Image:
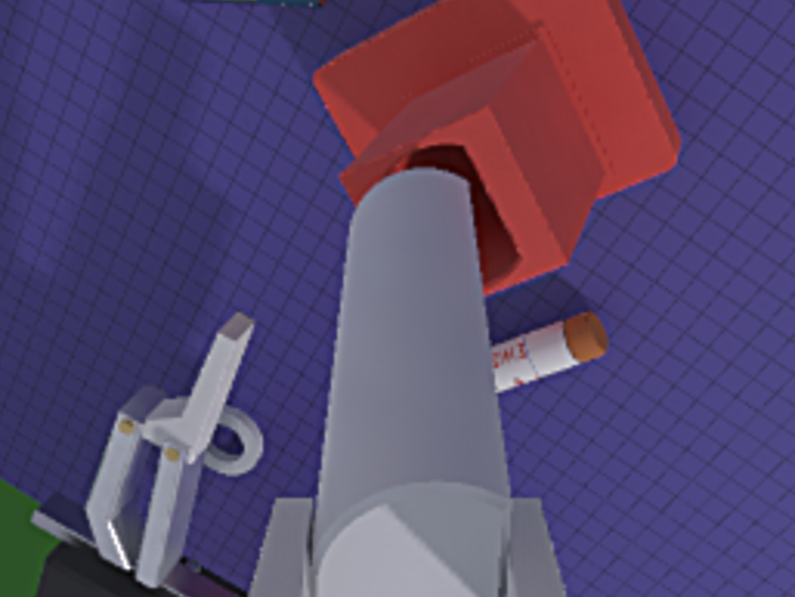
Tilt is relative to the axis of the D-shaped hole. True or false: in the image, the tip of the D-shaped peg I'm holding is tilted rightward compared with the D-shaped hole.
False

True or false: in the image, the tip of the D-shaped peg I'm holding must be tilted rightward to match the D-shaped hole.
True

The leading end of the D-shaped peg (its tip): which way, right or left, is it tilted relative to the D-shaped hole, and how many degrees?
Left, 17°

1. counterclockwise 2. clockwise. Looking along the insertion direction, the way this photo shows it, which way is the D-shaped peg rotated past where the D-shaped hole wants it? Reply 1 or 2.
2

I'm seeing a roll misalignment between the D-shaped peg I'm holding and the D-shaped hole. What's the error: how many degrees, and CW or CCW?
29° CW

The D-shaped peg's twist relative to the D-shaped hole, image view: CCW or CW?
CW

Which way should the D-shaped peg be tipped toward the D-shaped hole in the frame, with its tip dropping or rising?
rising

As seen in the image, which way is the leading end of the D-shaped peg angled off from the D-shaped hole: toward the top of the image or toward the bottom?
bottom

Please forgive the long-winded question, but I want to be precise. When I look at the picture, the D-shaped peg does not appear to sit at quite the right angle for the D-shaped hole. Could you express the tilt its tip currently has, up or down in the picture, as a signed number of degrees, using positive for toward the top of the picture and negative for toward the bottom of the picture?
-2°

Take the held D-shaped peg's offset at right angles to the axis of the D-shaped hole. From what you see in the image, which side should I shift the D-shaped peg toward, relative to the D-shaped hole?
The right
